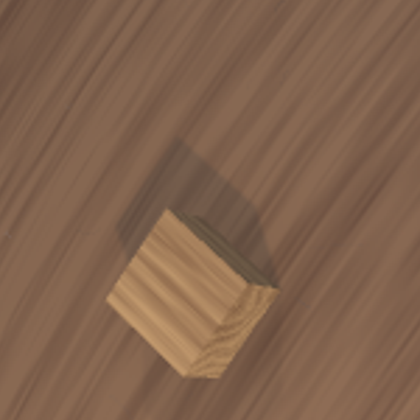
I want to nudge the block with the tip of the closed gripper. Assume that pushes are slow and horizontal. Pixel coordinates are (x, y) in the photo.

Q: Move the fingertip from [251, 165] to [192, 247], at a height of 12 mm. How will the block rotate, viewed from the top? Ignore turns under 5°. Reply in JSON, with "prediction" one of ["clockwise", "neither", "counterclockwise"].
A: {"prediction": "counterclockwise"}
